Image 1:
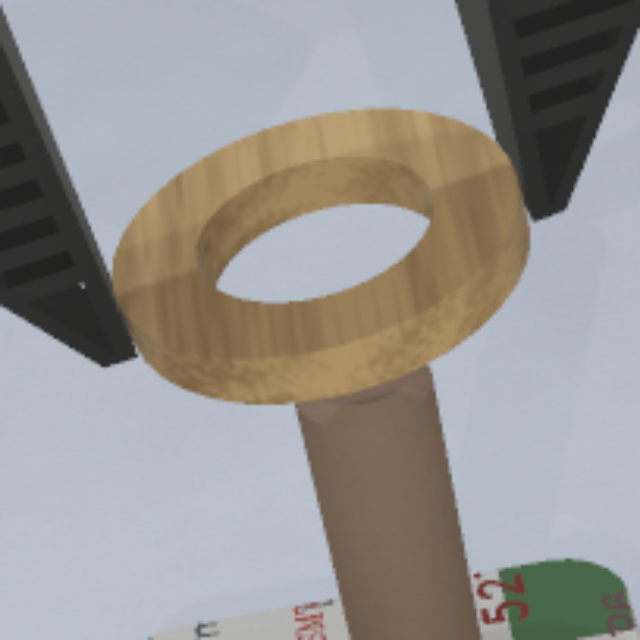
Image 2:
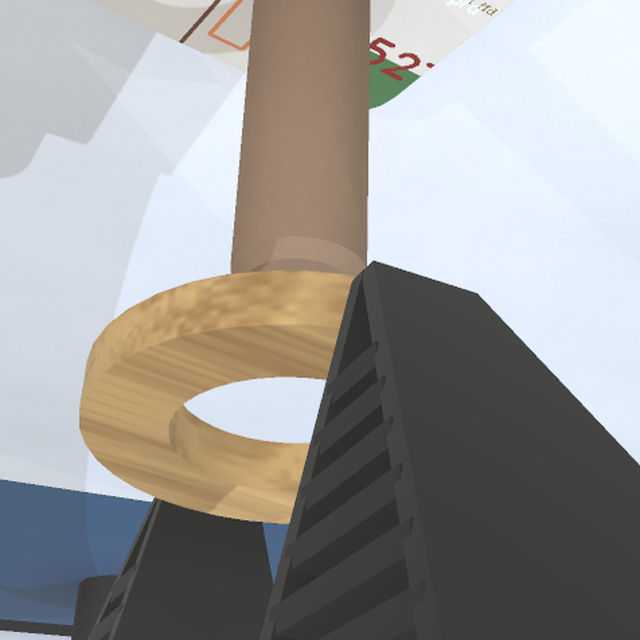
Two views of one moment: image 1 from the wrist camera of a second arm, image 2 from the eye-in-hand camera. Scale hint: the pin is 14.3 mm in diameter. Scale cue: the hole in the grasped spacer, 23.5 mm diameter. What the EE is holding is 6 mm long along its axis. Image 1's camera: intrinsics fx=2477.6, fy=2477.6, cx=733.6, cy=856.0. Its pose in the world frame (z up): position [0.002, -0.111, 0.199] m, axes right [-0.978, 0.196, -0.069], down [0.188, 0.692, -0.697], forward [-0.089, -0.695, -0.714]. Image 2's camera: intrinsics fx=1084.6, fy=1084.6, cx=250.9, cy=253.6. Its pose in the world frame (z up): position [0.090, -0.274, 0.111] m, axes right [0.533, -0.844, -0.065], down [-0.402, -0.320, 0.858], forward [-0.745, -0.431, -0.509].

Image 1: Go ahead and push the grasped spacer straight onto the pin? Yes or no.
No. Swing the grasped spacer's tail end 6° right, pivoting on its leading end. Then slide it straight on.
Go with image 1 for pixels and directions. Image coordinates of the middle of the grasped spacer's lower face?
[330, 274]
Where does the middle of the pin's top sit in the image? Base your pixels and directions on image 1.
[360, 372]
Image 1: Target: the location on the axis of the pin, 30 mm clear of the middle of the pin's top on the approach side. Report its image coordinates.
[303, 102]
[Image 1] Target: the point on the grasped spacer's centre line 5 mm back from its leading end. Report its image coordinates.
[316, 231]
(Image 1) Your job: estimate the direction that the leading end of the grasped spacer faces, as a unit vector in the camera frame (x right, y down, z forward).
[0.16, 0.65, 0.74]
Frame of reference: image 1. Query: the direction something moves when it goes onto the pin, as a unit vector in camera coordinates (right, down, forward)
[0.07, 0.70, 0.71]
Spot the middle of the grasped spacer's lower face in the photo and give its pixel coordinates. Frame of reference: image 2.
[293, 388]
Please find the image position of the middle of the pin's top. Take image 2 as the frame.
[297, 285]
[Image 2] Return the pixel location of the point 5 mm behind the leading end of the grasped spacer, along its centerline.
[292, 434]
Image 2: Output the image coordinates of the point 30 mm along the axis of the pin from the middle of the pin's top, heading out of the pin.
[283, 577]
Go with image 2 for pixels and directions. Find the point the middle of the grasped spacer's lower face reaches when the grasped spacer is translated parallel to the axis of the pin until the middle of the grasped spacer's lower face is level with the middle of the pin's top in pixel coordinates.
[298, 281]
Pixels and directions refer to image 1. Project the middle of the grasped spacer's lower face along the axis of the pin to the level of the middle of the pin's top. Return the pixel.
[352, 377]
